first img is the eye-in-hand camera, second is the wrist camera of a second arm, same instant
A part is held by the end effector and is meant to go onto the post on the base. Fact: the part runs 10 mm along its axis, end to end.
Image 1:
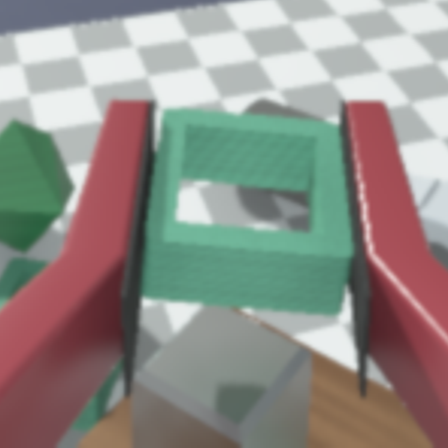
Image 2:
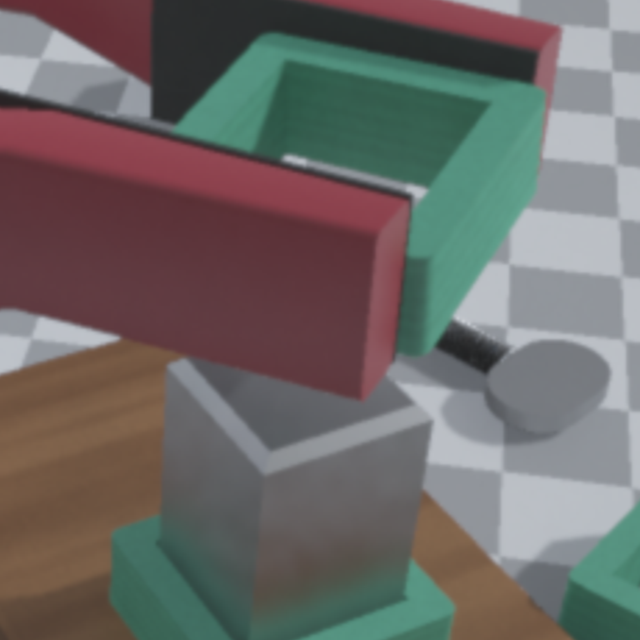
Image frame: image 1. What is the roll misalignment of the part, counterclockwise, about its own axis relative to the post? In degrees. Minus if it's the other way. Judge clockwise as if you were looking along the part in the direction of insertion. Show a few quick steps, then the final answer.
Across its lower end, its midline runs from [148, 224] to [336, 241]
Matched to the post, that would run from [168, 189] to [324, 281]
So it's rolled about 33° counterclockwise
Final answer: 33

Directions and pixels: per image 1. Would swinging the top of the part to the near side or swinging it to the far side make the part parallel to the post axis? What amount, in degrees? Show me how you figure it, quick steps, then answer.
If it were straight, the part would be seen about 51° from end-on
It's seen about 48° from end-on
Its top leans 51 - 48 = 3° to the near side, so its lower end points to the far side
Final answer: 3° to the far side

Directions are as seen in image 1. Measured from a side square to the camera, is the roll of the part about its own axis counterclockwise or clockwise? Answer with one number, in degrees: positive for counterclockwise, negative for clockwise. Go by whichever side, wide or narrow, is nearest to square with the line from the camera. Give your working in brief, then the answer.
Across its lower end, its midline runs from [148, 224] to [336, 241]
Square to the camera, that would run from [149, 218] to [336, 248]
So it's rolled about 5° counterclockwise
Final answer: 5

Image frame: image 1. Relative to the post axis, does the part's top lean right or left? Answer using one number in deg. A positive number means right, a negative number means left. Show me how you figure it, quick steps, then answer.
Lower end at [242, 233]
10 mm back along its center line: [251, 173]
If it were straight, that would be at [244, 170]
The difference has a component of 6.1 px right
At about 7.45 px/mm, that's 6.1 / 7.45 = 0.8 mm
Its top leans asin(0.8 / 10) = 5° that way, so its lower end points left
Final answer: 5

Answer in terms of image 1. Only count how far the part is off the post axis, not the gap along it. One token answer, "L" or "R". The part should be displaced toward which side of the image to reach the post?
L

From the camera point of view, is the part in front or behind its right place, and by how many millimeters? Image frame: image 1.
Behind, 3.0 mm
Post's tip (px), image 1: [224, 357]
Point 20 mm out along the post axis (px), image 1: [227, 234]
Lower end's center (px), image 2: [338, 234]
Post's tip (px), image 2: [299, 380]
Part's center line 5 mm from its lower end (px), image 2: [339, 184]
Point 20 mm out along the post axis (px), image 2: [318, 191]
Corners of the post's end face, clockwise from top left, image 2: [185, 358], [325, 316], [416, 404], [270, 452]
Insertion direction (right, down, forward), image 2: [-0.01, 0.75, 0.66]
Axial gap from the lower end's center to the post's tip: 17.8 mm
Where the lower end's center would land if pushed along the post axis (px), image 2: [319, 402]
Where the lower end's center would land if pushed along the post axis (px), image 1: [239, 340]

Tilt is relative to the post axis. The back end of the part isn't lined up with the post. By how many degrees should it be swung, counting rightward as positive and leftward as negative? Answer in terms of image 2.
+5°
